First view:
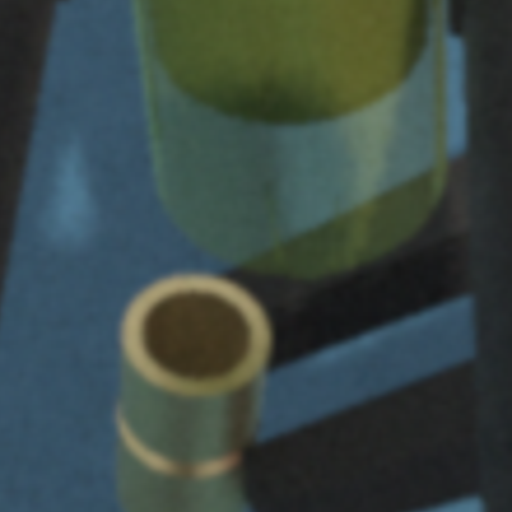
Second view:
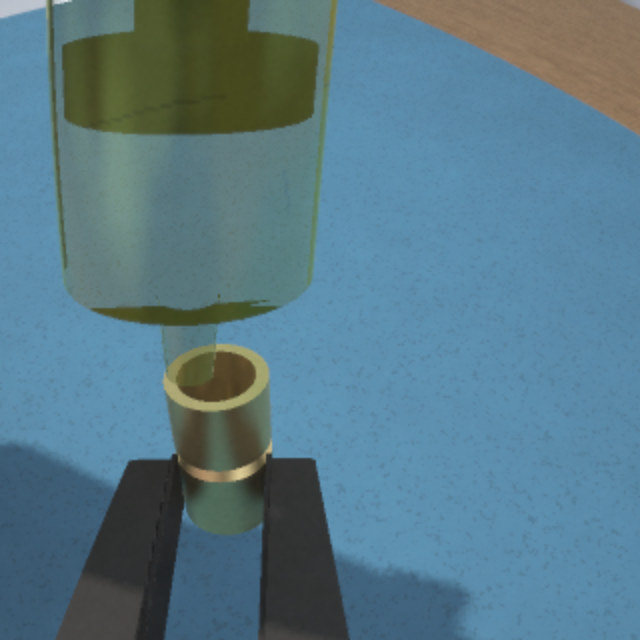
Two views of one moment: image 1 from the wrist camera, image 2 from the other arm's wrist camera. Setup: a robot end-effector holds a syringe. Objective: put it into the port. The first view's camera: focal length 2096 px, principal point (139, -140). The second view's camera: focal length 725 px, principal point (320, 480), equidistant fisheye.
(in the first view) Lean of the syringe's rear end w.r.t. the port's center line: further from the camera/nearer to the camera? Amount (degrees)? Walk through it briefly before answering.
Tip at (306, 257)
20 mm back along its center line: (294, 89)
If it were straight, that would be at (329, 92)
The difference has a component of 0.5 px further from the camera
At about 9.26 px/mm, that's 0.5 / 9.26 = 0.1 mm
Its rear end leans asin(0.1 / 20) = 0° that way
So: 0°
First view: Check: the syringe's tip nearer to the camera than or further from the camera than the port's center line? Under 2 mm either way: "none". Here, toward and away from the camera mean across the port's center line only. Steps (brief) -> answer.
The first view: tip at (306, 257), port at (196, 334)
The second view: tip at (189, 373), port at (216, 375)
Let g be the gap along the axis, d the offset away from the first view's camera, and s the offset to the right in the first view
s ≈ 8.5 mm
In the first view it looks 7.1 mm out along the axis: 0.61 g + 0.79 d - 0.03 s = 7.1
In the second view it looks 0.5 mm out along the axis: 0.78 g - 0.38 d - 0.49 s = 0.5
Solving: g = 7.6 mm, d = 3.4 mm
So: further
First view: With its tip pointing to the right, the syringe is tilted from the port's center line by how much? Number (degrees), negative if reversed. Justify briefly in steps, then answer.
Tip at (306, 257)
20 mm back along its center line: (294, 89)
If it were straight, that would be at (329, 92)
The difference has a component of 34.6 px to the left
At about 12.88 px/mm, that's 34.6 / 12.88 = 2.7 mm
Its rear end leans asin(2.7 / 20) = 8° that way, so its tip points to the right
So: 8
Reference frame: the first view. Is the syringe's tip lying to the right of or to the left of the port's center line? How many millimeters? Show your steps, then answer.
Tip at (306, 257), port at (196, 334)
Gap along the axis ≈ 7.7 mm
Pushed straight in, it lands at (298, 315)
Its miss has a component of 99.8 px to the right
Scale that way ≈ 11.68 px/mm
Offset = 99.8 / 11.68 = 8.5 mm
So: right, 8.5 mm
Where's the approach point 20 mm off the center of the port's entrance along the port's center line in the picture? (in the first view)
(210, 178)
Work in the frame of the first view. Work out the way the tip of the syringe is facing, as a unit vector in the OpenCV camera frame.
[0.10, 0.77, 0.63]
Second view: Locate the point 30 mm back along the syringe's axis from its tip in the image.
(189, 73)
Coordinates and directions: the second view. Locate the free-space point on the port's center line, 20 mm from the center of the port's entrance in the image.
(201, 223)
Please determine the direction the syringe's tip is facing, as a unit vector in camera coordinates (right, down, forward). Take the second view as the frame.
[-0.08, 0.76, 0.65]
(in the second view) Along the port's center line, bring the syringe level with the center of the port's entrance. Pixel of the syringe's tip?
(197, 428)
